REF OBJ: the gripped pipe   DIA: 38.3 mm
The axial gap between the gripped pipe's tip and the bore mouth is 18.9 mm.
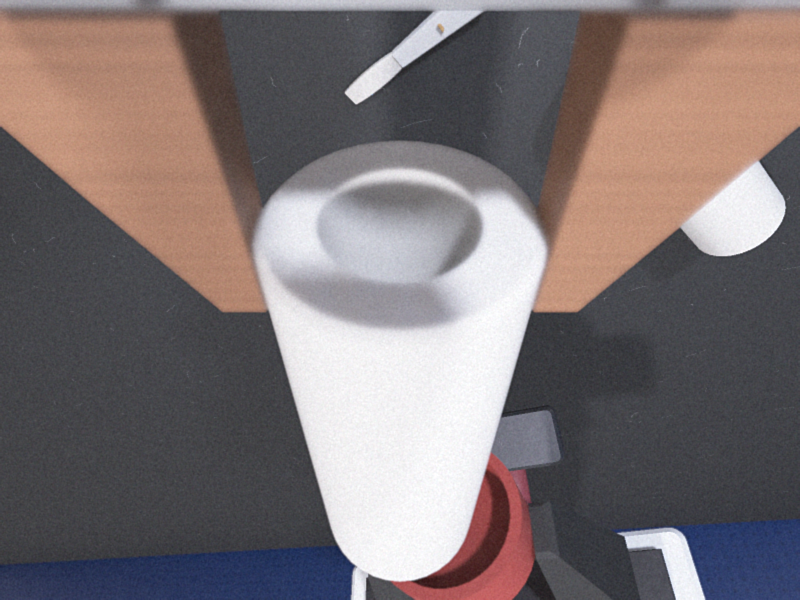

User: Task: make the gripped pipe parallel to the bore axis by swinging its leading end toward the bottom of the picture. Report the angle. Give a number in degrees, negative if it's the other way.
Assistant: 0

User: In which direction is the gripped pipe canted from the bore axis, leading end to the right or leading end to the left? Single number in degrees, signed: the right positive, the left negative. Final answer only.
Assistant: -20

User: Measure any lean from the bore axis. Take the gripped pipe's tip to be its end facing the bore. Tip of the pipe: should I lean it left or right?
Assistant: Right.

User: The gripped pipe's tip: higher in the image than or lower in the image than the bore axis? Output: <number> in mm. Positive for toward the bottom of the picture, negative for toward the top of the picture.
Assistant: +2.7

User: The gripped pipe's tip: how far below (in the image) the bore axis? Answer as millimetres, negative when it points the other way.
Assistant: +2.7

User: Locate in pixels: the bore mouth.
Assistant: (442, 513)

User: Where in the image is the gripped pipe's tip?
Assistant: (400, 503)

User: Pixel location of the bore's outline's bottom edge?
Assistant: (445, 588)

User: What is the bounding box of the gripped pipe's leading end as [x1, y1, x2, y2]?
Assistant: [329, 439, 470, 579]

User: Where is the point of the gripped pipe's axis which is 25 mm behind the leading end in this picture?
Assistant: (400, 465)

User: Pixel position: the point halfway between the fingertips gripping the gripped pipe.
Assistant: (400, 289)

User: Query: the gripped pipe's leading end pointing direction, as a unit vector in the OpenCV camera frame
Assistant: [0.00, 0.64, 0.77]

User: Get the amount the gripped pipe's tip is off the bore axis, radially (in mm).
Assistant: 6.8 mm
